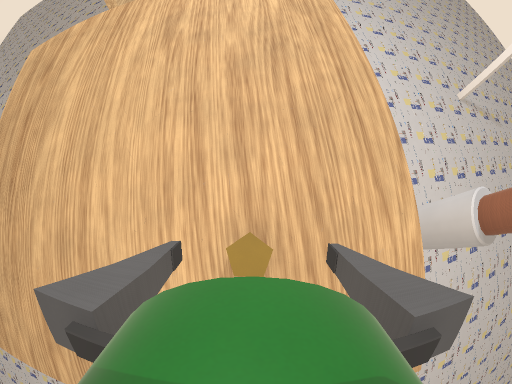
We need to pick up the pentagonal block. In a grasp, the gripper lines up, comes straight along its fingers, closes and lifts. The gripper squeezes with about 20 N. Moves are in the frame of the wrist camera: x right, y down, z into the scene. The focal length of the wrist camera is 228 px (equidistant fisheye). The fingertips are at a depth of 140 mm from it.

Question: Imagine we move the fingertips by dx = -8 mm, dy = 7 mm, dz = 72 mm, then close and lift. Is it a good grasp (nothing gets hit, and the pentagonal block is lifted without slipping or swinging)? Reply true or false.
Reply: true
